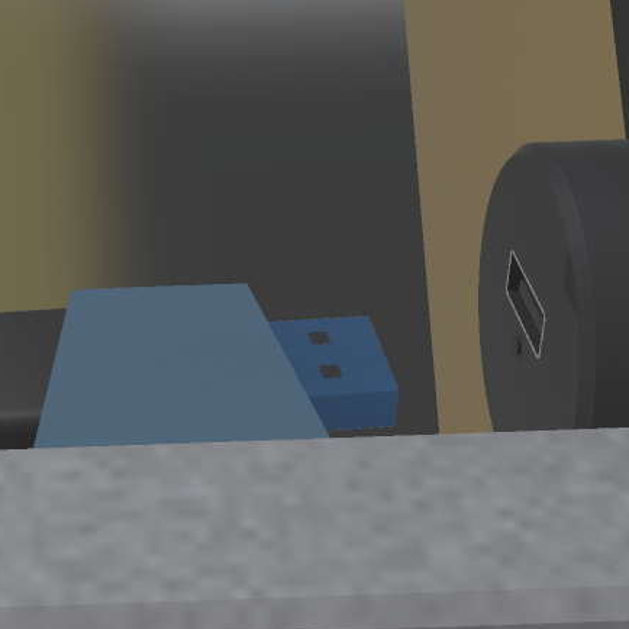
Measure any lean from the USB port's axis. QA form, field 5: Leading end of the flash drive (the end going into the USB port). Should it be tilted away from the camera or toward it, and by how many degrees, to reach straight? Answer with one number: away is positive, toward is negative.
-4°

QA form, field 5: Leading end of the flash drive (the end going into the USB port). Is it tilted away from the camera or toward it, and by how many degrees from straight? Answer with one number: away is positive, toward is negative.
4°

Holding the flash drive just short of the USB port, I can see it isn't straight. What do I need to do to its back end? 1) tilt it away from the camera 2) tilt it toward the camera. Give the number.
1

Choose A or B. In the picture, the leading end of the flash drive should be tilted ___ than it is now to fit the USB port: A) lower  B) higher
A

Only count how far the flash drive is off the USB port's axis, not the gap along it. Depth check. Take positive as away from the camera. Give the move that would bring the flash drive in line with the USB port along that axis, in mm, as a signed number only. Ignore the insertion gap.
+8.0

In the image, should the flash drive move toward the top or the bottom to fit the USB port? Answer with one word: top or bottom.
top

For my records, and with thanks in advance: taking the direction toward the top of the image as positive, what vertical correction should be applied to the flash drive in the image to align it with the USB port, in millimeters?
+6.0 mm
